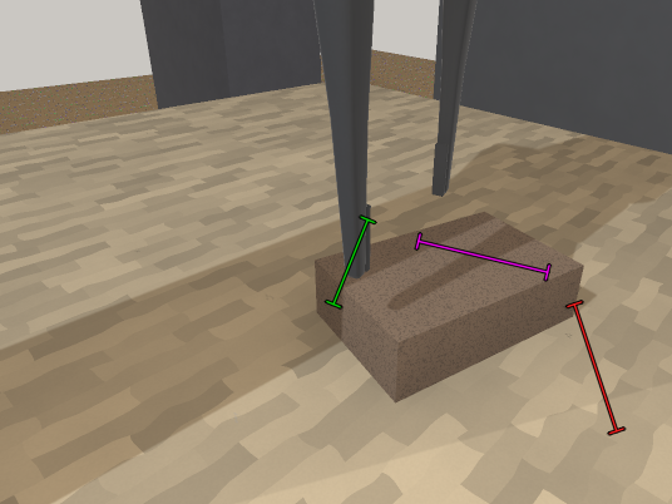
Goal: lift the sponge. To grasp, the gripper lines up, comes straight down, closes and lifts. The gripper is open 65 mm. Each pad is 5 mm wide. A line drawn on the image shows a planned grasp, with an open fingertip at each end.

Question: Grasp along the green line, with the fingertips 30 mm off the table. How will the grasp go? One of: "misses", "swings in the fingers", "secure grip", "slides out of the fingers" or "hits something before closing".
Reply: misses
